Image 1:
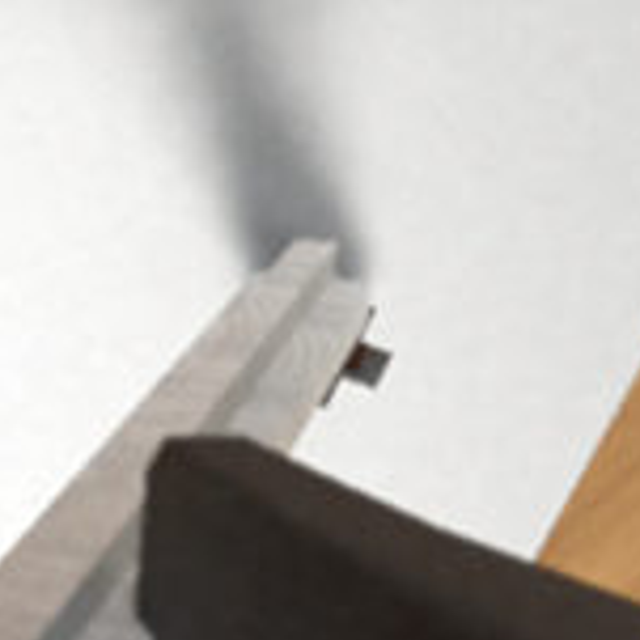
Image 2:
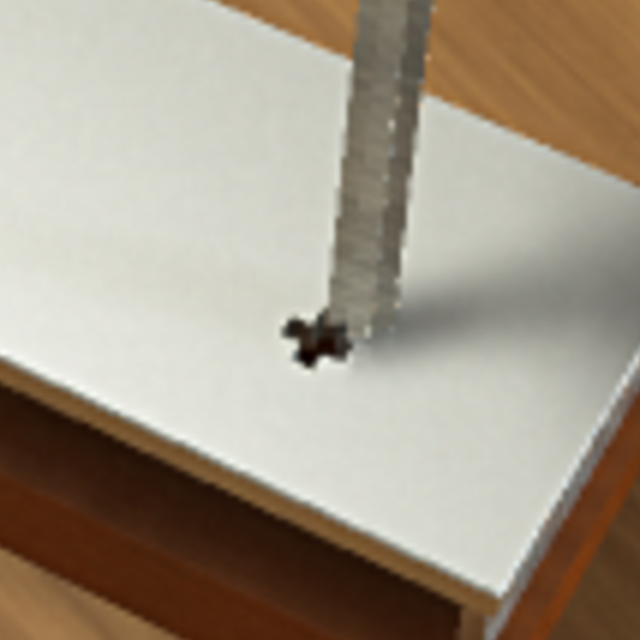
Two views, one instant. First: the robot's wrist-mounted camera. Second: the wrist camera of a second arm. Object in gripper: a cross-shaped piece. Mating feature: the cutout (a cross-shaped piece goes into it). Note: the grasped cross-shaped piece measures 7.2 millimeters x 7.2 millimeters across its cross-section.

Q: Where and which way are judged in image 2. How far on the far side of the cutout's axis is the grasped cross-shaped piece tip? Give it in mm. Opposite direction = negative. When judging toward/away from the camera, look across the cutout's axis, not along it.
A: 1.6

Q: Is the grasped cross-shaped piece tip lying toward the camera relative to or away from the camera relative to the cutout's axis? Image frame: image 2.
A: Away

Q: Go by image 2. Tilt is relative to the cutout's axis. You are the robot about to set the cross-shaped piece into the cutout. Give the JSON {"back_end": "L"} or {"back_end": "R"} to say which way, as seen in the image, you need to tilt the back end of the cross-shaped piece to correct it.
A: {"back_end": "L"}

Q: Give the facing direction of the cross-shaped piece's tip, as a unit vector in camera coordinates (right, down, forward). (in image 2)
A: [-0.08, 0.77, 0.63]

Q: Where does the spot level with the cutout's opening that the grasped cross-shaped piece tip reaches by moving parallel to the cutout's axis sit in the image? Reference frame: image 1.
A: (306, 288)

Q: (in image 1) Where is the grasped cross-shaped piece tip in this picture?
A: (312, 293)

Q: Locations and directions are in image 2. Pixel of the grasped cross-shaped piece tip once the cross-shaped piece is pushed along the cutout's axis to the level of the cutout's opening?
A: (359, 329)

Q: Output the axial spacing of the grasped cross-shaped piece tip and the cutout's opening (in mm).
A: 1.4 mm

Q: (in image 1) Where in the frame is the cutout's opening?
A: (331, 351)

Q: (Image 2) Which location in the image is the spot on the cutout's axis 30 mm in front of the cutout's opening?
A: (327, 155)

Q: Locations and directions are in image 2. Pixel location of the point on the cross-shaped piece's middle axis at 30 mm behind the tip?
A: (389, 62)

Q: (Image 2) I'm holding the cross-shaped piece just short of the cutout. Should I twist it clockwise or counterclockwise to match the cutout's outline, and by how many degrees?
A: Clockwise, 20 degrees.

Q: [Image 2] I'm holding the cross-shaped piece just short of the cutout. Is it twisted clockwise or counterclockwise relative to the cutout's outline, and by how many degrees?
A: Counterclockwise, 20 degrees.

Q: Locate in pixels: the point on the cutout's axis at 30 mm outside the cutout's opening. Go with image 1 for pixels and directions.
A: (487, 497)

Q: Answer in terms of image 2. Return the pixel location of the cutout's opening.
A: (317, 339)

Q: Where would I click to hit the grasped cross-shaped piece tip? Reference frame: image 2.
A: (360, 321)

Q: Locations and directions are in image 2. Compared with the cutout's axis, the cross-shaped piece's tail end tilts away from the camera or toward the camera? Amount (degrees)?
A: Away, 22°

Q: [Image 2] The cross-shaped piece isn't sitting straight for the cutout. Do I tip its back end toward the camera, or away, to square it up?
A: Toward

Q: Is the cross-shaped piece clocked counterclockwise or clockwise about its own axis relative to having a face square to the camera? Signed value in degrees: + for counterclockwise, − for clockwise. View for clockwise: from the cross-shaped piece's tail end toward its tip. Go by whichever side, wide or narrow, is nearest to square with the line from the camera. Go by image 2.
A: -3

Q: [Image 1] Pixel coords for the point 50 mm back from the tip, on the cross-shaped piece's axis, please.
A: (152, 513)

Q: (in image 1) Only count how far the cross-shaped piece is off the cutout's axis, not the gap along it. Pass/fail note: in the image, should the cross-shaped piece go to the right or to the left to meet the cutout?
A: To the right

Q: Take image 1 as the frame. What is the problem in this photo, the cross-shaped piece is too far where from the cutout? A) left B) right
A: A

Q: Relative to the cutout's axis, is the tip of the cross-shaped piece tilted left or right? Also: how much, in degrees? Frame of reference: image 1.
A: Right, 22°

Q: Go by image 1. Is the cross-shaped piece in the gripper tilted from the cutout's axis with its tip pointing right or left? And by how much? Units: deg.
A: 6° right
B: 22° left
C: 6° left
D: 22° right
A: D
